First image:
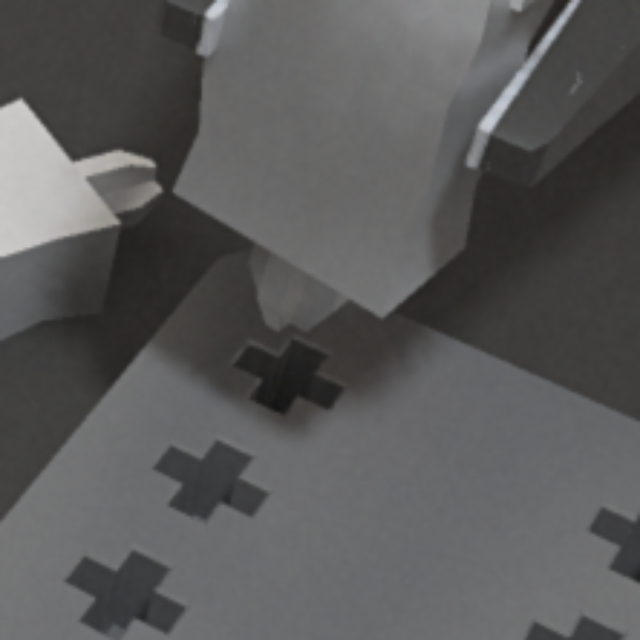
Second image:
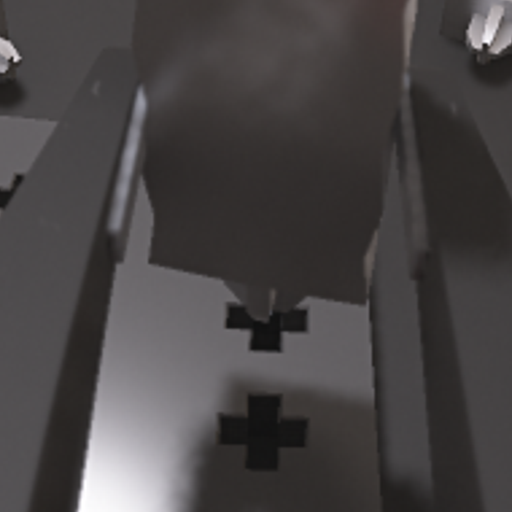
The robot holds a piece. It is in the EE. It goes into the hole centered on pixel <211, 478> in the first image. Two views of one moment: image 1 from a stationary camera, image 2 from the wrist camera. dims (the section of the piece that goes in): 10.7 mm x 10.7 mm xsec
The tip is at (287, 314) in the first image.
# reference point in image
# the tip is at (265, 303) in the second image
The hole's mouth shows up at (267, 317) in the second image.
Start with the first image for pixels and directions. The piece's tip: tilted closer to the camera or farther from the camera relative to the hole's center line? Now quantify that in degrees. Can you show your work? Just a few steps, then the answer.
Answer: If it were straight, the piece would be seen about 49° from end-on
It's seen about 49° from end-on
Its tail end leans 49 - 49 = 0°
Answer: 0°
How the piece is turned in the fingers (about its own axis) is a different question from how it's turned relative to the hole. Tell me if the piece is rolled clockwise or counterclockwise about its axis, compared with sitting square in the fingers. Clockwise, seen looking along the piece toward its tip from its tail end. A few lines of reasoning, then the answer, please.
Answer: Across its tip, its midline runs from (265, 301) to (310, 328)
Square in the fingers, that would run from (263, 303) to (312, 326)
So it's rolled about 10° clockwise
Answer: clockwise
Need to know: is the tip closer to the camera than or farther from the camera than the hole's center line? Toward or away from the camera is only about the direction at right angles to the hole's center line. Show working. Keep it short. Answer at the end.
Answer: The first image: tip at (287, 314), hole at (211, 478)
The second image: tip at (265, 303), hole at (267, 317)
Let g be the gap along the axis, d the offset away from the first image's camera, and s the offset to the right in the first image
s ≈ 2.8 mm
In the first image it looks 18.8 mm out along the axis: 0.7 g + 0.71 d - 0.01 s = 18.8
In the second image it looks 1.8 mm out along the axis: 0.58 g - 0.79 d - 0.21 s = 1.8
Solving: g = 17.2 mm, d = 9.6 mm
Answer: farther
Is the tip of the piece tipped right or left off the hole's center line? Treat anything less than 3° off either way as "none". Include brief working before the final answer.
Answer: Tip at (287, 314)
30 mm back along its center line: (359, 83)
If it were straight, that would be at (359, 83)
The difference has a component of 0.0 px right
At about 10.66 px/mm, that's 0.0 / 10.66 = 0.0 mm
Its tail end leans asin(0.0 / 30) = 0° that way
Answer: none
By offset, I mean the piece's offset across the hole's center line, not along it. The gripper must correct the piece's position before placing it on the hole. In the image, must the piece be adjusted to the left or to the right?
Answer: To the left
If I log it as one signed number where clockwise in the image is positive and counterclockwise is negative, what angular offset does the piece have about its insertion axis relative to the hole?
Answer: 10°
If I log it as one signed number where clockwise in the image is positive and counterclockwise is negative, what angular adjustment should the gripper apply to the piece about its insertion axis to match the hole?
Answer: -10°
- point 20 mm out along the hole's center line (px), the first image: (249, 346)
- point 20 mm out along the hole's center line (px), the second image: (271, 233)
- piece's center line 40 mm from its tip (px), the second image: (277, 67)
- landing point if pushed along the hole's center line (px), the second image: (263, 372)
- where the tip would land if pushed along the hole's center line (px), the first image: (253, 426)
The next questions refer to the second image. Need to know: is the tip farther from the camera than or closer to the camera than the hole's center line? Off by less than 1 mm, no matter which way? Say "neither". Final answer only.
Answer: closer
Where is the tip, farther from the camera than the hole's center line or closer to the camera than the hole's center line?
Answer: closer
